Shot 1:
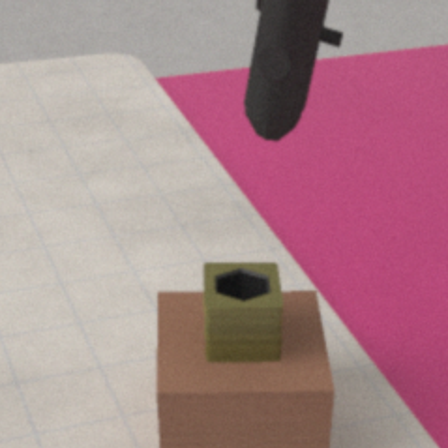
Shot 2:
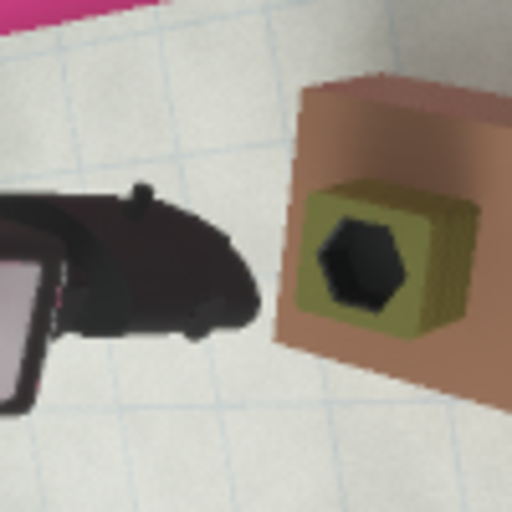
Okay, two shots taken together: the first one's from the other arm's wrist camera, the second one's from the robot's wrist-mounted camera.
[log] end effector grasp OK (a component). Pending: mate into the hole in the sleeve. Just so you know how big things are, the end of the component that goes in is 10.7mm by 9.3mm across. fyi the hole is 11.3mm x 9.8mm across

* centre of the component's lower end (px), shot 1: (268, 135)
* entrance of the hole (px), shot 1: (242, 284)
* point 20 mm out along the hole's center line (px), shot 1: (243, 186)
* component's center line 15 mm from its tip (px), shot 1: (286, 48)
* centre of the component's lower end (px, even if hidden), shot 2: (211, 262)
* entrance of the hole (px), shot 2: (360, 265)
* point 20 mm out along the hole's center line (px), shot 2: (270, 295)
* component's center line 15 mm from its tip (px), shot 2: (132, 262)
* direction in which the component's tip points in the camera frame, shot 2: [0.63, 0.00, 0.78]
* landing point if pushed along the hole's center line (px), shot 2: (343, 222)
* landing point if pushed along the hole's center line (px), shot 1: (264, 276)
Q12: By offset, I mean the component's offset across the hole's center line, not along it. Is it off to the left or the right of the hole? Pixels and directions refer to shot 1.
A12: right
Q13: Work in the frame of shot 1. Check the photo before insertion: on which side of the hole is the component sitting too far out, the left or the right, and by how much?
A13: The right, 4.3 mm
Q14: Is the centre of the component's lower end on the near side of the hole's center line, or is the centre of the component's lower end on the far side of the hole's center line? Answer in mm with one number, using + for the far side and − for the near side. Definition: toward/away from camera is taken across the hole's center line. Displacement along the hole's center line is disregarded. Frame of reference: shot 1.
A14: +3.3
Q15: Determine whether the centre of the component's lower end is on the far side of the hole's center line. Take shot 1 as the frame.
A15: yes
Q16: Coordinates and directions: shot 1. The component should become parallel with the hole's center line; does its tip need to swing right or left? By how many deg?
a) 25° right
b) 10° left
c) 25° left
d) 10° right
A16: d
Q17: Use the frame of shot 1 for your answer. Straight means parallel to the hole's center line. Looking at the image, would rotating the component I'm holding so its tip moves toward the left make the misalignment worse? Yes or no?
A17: Yes
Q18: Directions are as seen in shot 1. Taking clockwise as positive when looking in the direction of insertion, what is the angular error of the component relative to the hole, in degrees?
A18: 17°
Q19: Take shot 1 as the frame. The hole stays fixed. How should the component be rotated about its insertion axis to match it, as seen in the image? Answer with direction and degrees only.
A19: counterclockwise 17 degrees
